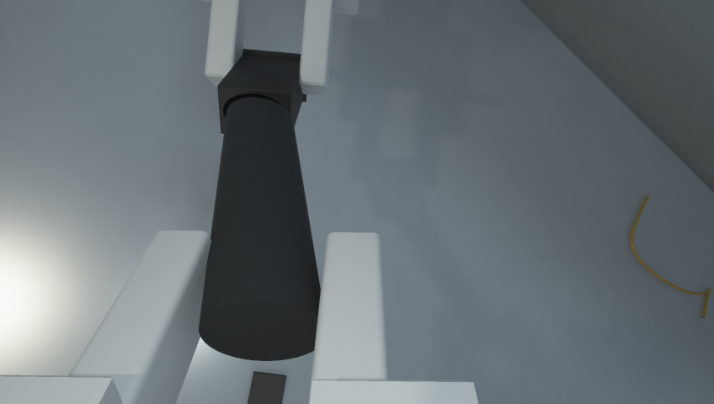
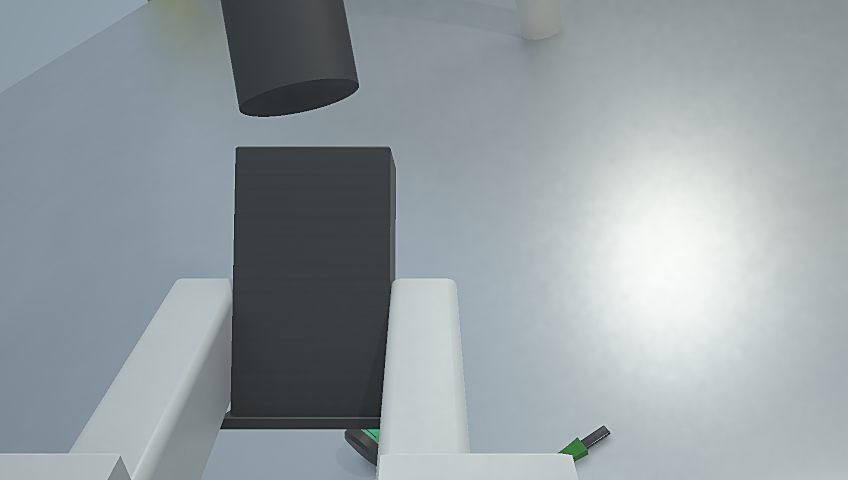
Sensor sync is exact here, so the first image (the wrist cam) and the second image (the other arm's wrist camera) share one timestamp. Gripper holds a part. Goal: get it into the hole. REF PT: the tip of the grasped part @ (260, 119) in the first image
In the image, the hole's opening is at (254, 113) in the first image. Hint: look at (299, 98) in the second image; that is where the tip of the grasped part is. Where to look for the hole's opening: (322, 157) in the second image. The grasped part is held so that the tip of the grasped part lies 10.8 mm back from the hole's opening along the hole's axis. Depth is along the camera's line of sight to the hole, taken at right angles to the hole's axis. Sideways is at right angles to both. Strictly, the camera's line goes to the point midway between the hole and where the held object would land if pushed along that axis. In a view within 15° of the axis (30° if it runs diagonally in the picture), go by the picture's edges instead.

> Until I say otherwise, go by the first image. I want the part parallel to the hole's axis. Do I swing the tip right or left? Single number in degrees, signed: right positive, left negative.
+10

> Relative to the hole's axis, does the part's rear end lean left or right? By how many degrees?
Right, 10°

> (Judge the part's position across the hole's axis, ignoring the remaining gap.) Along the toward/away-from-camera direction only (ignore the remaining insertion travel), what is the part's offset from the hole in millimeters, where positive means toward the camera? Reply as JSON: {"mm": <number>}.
{"mm": 4.1}

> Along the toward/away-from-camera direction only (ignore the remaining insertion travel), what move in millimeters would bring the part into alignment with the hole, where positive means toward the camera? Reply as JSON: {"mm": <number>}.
{"mm": -4.1}

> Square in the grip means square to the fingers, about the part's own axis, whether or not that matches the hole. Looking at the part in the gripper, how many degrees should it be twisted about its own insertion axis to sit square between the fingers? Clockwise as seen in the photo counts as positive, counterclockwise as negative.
-18°

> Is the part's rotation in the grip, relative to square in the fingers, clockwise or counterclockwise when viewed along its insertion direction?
Clockwise

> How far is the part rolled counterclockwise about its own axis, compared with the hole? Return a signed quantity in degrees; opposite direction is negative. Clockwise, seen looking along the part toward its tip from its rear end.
-14

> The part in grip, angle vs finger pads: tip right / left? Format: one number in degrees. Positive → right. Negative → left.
-11
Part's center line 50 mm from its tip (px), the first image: (262, 189)
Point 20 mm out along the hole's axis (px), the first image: (244, 134)
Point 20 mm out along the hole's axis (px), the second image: (323, 57)
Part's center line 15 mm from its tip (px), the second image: (285, 24)
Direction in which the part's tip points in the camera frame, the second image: [0.19, 0.98, -0.06]
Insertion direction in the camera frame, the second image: [0.00, 1.00, -0.06]
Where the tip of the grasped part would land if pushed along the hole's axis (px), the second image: (298, 154)
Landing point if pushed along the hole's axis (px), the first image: (265, 108)

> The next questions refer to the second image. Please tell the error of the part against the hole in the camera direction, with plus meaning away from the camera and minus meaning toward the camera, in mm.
-1.7 mm

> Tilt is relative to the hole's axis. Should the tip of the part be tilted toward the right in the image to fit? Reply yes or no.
no

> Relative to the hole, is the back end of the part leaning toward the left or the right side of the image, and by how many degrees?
Toward the left side, 10 degrees
